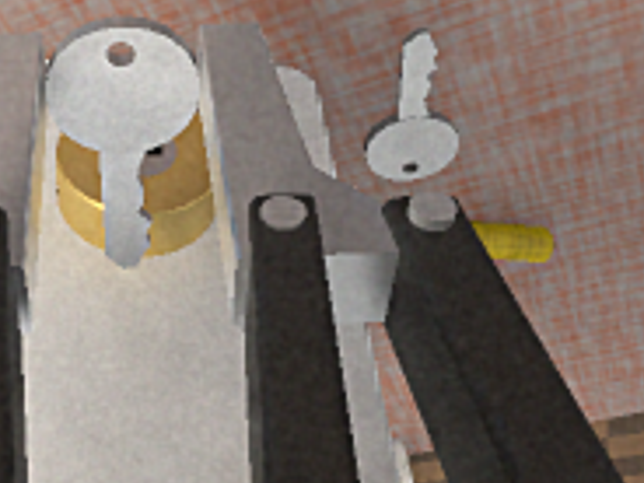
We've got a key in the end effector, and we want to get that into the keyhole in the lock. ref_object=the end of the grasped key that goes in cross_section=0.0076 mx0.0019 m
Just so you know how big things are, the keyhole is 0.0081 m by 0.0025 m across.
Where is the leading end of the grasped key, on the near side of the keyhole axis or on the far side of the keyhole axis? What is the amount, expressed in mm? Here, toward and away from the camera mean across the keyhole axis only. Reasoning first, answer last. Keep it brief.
Tip at (129, 264), keyhole at (140, 150)
Gap along the axis ≈ 1.2 mm
Pushed straight in, it lands at (129, 268)
Its miss has a component of 118.5 px to the near side
Scale that way ≈ 4.3 px/mm
Offset = 118.5 / 4.3 = 27.6 mm
Final answer: near side, 27.6 mm

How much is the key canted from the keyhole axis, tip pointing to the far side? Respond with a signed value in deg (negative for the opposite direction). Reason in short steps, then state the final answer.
If it were straight, the key would be seen about 37° from end-on
It's seen about 43° from end-on
Its rear end leans 43 - 37 = 6° to the far side, so its tip points to the near side
Final answer: -6
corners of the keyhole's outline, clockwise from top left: (118, 144), (162, 146), (162, 155), (118, 154)
